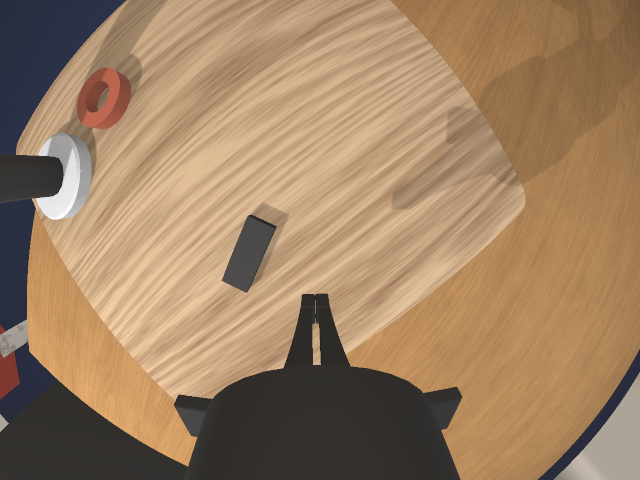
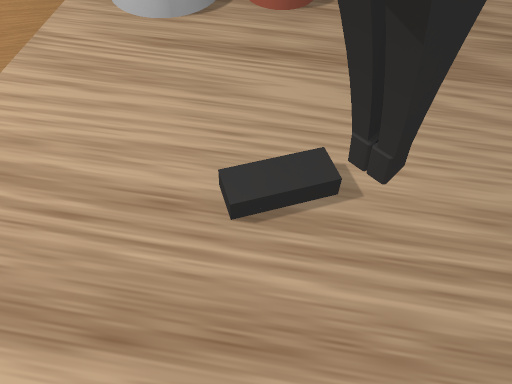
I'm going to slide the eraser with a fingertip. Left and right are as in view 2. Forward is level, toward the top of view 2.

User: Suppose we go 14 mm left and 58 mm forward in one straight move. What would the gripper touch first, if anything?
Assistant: Nothing
